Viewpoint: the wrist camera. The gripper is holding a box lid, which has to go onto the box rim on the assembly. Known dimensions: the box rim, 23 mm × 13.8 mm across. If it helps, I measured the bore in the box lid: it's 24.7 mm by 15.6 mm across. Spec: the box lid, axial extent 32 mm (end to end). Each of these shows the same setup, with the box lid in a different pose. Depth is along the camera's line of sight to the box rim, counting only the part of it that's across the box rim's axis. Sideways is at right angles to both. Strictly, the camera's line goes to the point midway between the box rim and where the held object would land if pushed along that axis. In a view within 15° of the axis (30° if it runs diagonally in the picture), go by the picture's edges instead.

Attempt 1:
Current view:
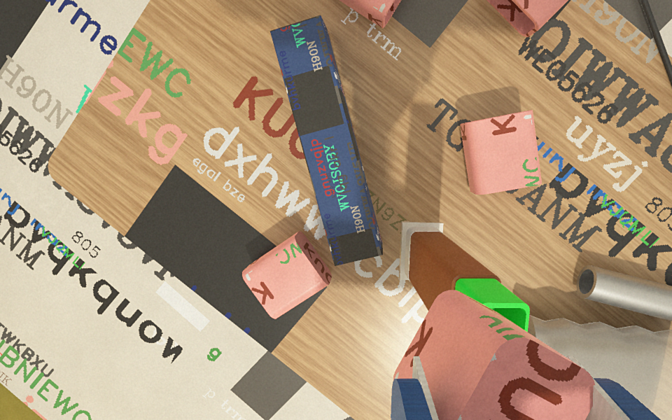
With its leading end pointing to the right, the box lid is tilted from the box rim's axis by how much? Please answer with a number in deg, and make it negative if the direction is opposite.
-6

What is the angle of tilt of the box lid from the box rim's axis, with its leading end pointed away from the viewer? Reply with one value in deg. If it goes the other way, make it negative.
4

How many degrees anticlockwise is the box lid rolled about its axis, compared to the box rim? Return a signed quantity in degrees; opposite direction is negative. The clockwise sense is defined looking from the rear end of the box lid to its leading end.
-28

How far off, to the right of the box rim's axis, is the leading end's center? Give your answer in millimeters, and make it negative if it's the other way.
-12.2

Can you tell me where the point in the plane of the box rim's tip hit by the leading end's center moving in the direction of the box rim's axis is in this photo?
[436, 331]

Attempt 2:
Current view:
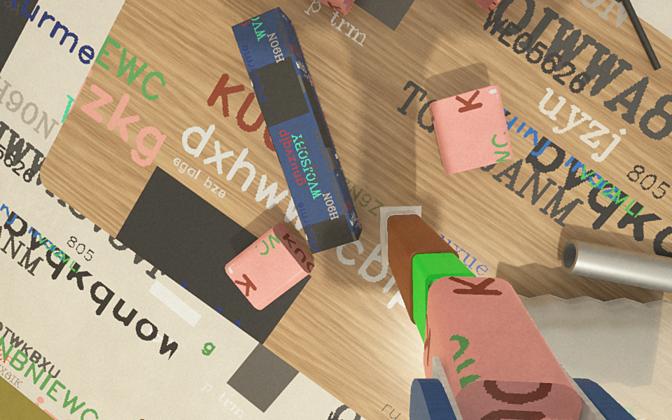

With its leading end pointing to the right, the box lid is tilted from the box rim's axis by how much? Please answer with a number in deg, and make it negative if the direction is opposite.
4

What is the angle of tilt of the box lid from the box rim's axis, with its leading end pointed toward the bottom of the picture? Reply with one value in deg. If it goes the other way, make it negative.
-11

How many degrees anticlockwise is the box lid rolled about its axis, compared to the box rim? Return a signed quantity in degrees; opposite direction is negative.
-3

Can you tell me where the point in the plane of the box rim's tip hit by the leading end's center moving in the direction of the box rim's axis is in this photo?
[451, 306]

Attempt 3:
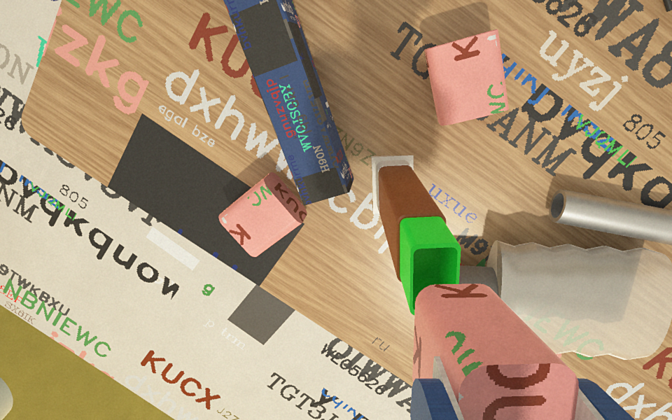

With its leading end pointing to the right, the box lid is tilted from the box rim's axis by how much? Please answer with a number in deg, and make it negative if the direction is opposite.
-5

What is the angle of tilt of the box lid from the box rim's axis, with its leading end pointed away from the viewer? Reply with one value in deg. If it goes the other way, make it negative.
6

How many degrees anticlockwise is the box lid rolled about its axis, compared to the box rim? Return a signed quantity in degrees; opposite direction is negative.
-3

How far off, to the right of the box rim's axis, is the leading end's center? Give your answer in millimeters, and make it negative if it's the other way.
-1.5

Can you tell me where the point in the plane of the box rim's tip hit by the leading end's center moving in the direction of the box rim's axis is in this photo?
[434, 293]

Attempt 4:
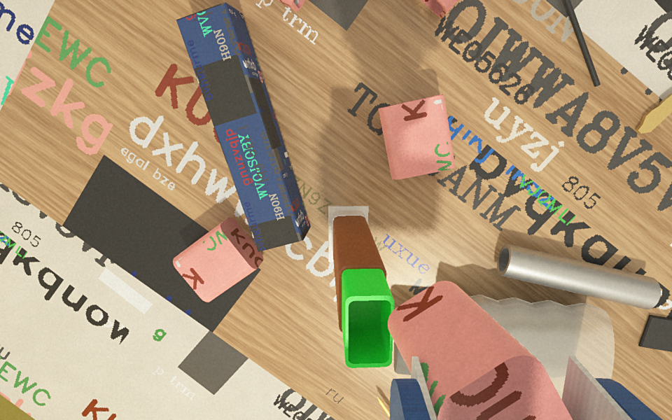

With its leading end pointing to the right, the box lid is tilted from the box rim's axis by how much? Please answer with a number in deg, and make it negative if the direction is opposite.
-6

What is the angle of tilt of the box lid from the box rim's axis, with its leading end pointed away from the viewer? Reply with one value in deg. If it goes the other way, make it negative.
1

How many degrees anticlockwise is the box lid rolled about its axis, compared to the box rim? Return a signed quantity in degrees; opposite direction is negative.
31

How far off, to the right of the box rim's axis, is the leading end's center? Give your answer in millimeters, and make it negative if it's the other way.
17.5

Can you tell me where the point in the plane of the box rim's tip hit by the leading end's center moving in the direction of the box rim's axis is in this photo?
[423, 303]

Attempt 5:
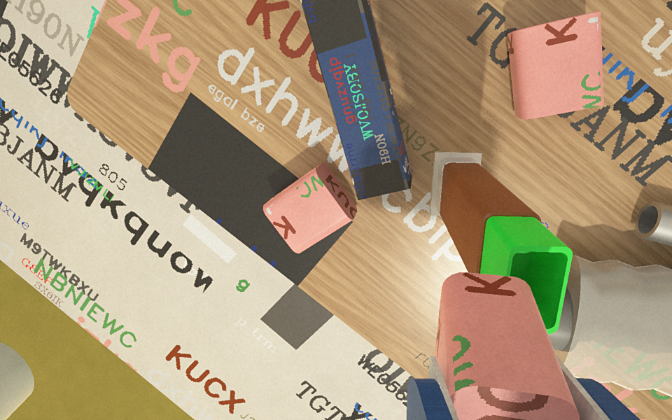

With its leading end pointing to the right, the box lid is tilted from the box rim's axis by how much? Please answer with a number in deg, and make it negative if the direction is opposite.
9

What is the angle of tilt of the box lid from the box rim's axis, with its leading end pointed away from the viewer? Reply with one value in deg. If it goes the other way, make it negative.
-1

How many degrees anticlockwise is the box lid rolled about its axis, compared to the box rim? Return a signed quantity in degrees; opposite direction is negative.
0

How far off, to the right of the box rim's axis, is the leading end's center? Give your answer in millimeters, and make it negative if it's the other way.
-14.5

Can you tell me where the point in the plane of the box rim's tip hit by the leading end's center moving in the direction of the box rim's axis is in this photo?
[477, 317]

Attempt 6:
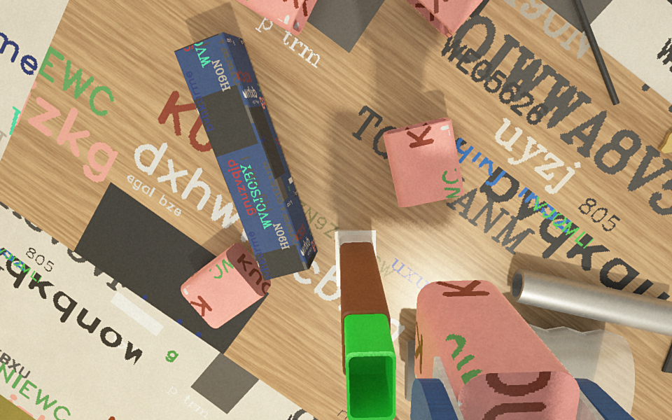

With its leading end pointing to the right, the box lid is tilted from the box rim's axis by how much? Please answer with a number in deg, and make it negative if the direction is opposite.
-1

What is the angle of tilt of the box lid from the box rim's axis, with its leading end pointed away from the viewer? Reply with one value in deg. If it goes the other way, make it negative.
0

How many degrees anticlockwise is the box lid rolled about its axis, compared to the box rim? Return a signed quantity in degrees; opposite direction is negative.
-1

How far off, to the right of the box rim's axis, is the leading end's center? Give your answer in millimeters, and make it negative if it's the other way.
24.5

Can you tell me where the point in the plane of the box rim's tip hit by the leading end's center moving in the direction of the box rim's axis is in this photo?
[443, 310]

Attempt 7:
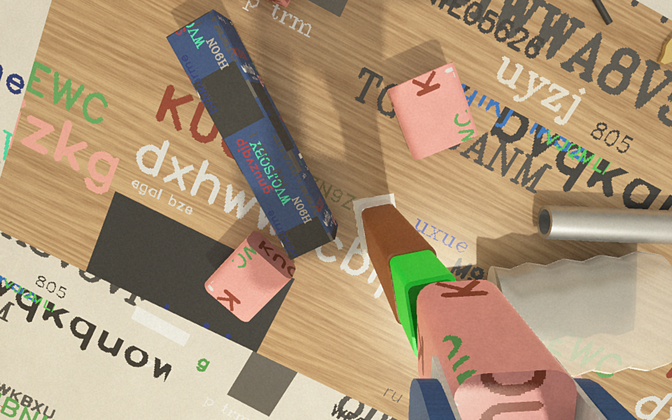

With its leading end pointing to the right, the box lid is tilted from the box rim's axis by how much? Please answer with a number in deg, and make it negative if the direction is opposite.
5

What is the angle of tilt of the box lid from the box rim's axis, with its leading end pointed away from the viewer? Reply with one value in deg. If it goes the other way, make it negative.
0

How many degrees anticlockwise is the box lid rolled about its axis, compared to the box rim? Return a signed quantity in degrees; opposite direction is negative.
-7

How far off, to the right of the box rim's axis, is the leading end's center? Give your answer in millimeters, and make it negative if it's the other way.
2.4

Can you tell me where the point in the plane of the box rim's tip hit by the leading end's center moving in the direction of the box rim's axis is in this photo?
[441, 311]
